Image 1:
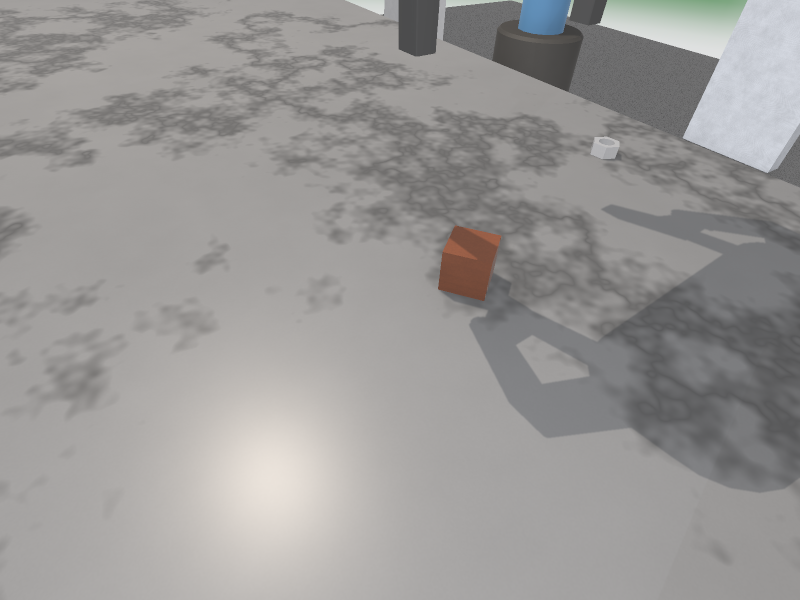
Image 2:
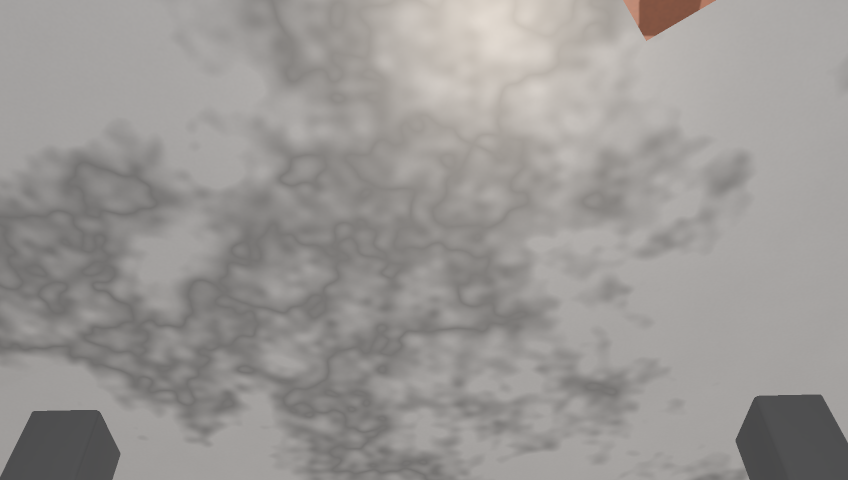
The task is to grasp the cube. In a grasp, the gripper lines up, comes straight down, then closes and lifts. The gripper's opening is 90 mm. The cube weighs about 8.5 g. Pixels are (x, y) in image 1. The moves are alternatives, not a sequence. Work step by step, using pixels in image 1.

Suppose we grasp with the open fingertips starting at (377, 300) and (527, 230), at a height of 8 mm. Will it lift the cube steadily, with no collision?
Way in: clear.
The fingers overlap it by 13 mm from their tips.
Width at the pads: 26 mm
Once gripped, the pads press on it about 15° from head-on.
Weight: about 8.5 g
Center of mass: (469, 262), 5 mm horizontally from the middle of where it's gripped
The pads can hold that.
Answer: Yes.

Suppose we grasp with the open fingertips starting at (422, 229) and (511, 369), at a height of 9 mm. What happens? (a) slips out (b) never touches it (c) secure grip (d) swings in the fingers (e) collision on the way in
Way in: clear.
The fingers overlap it by 12 mm from their tips.
They meet a corner or a slope.
That's too steep for friction to hold.
Answer: a

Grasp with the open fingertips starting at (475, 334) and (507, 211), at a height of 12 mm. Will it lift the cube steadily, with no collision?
Way in: clear.
The fingers overlap it by 10 mm from their tips.
Width at the pads: 20 mm
Once gripped, the pads press on it head-on.
Weight: about 8.5 g
Center of mass: (469, 262), 9 mm horizontally from the middle of where it's gripped
The pads can hold that.
Answer: Yes
